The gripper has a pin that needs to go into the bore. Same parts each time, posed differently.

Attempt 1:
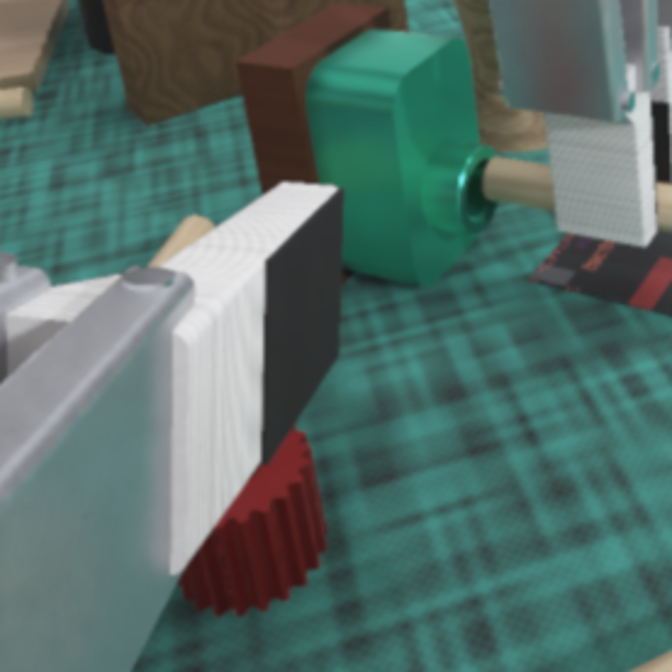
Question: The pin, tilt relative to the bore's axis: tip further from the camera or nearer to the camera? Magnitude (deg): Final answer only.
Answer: 0 degrees

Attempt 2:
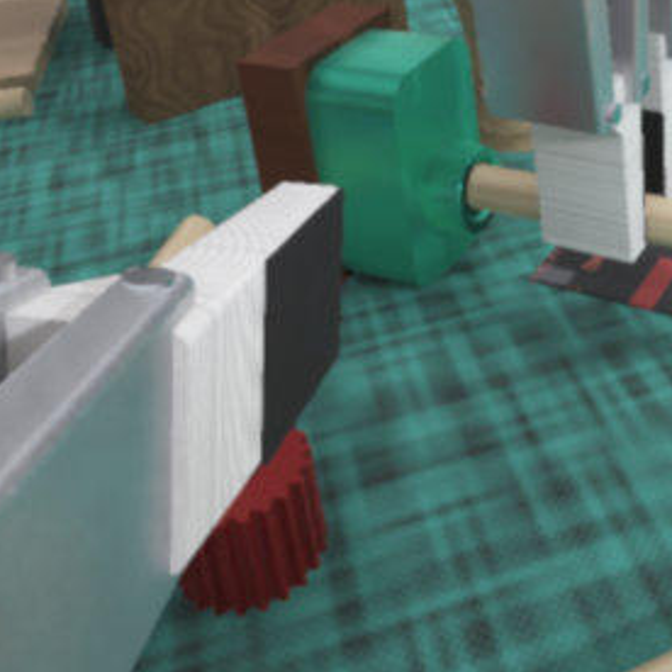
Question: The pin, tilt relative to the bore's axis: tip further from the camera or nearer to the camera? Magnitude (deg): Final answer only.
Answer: 2 degrees nearer

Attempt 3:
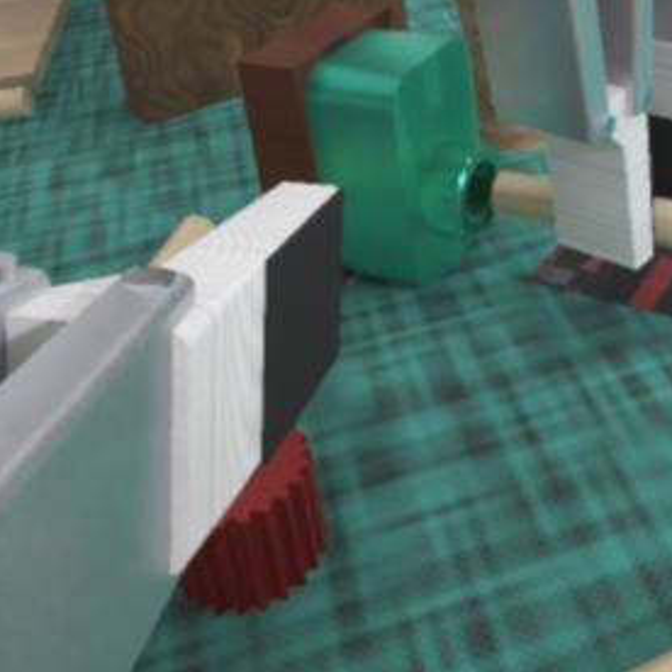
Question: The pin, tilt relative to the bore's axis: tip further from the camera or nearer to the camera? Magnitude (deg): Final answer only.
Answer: 0 degrees

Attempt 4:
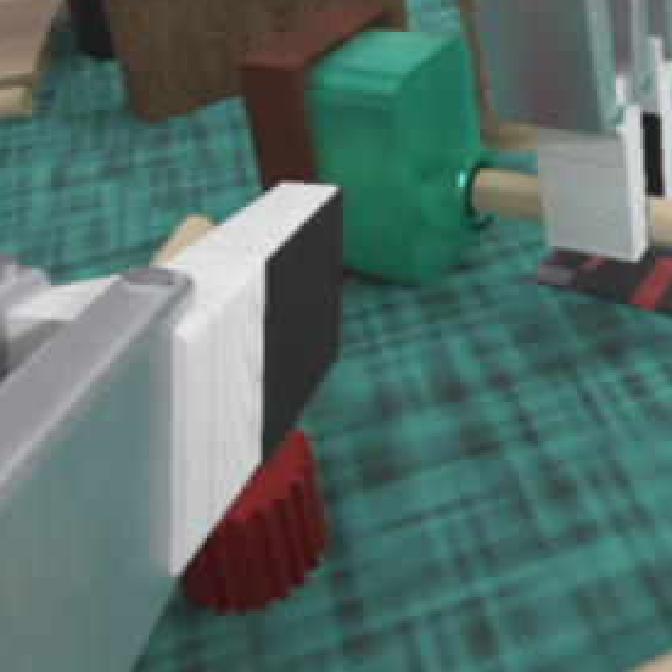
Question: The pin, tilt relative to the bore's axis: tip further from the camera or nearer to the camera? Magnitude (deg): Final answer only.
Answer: 0 degrees

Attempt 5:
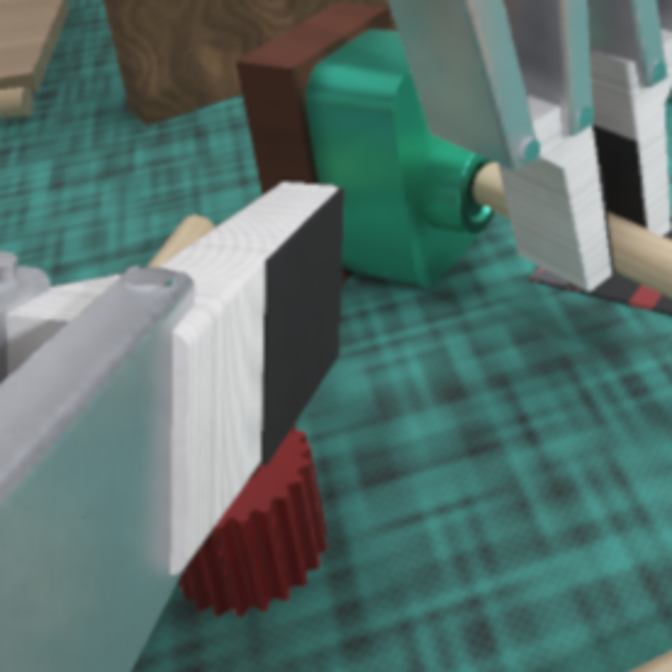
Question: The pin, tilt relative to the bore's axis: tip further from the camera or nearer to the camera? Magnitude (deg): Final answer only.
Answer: 17 degrees further
